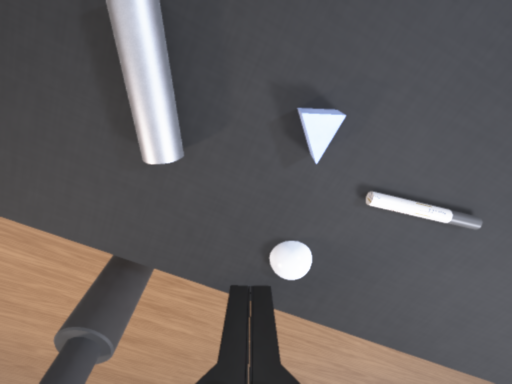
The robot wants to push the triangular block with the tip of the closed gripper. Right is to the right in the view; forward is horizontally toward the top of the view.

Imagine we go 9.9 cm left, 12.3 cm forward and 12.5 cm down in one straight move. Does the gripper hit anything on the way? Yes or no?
No
